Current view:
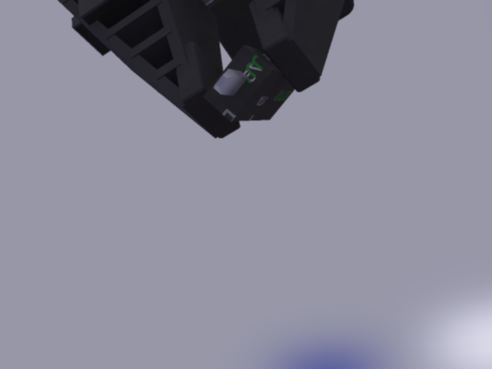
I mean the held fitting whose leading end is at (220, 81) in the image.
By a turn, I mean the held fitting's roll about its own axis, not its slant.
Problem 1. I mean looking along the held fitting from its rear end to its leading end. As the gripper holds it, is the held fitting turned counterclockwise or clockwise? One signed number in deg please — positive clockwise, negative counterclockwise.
20
